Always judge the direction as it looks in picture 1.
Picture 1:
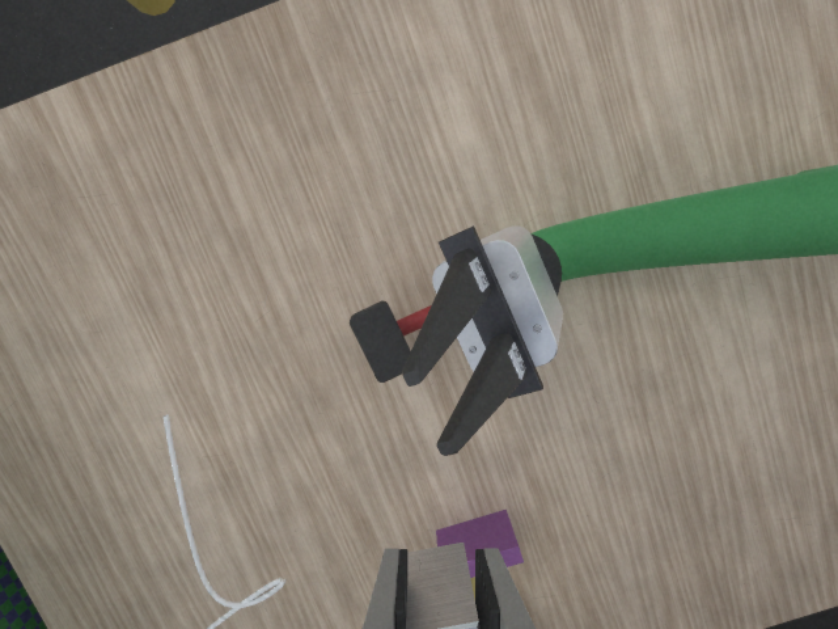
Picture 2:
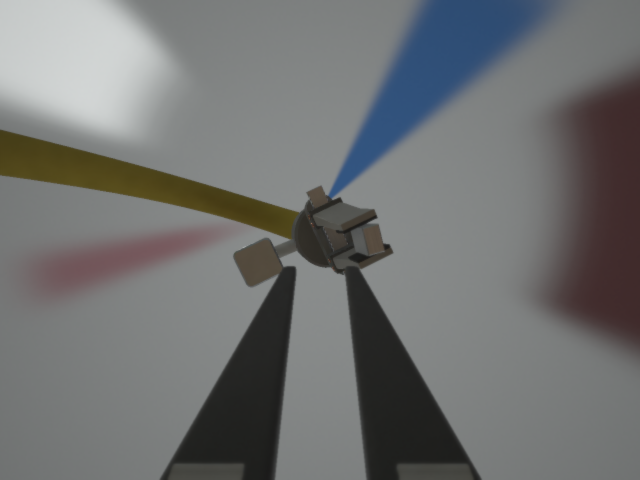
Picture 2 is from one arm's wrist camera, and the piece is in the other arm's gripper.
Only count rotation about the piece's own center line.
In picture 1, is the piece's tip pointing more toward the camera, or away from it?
away
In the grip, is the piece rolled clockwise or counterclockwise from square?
counterclockwise
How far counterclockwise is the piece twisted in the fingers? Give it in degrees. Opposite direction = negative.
10.4
